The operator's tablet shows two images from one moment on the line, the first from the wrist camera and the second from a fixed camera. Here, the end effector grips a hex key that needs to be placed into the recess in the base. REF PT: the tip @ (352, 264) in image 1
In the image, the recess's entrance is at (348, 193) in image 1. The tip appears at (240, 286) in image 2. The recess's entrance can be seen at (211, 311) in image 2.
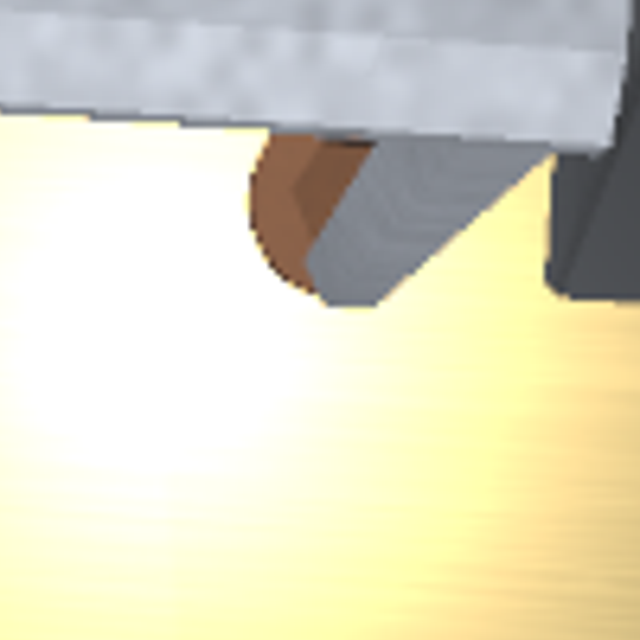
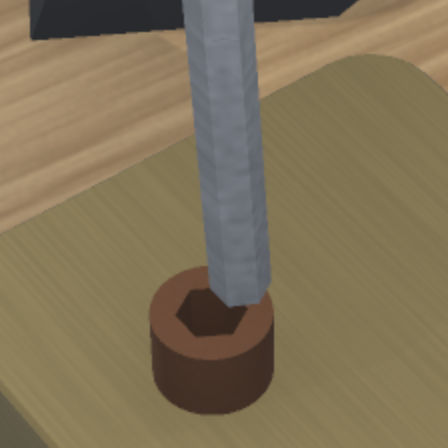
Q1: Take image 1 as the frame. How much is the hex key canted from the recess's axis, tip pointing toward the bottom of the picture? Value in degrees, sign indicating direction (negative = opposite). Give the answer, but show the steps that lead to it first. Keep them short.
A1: Tip at (352, 264)
50 mm back along its center line: (438, 161)
If it were straight, that would be at (429, 237)
The difference has a component of 76.2 px toward the top of the picture
At about 32.04 px/mm, that's 76.2 / 32.04 = 2.4 mm
Its back end leans asin(2.4 / 50) = 3° that way, so its tip points toward the bottom of the picture
So: 3

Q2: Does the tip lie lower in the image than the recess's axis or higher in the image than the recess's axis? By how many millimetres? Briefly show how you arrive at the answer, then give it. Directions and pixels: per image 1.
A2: Tip at (352, 264), recess at (348, 193)
Gap along the axis ≈ 0.2 mm
Pushed straight in, it lands at (352, 264)
Its miss has a component of 70.9 px toward the bottom of the picture
Scale that way ≈ 22.33 px/mm
Offset = 70.9 / 22.33 = 3.2 mm
So: lower, 3.2 mm
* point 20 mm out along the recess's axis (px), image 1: (372, 175)
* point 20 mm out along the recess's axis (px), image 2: (205, 126)
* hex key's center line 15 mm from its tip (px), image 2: (230, 154)
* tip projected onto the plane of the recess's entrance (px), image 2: (241, 288)
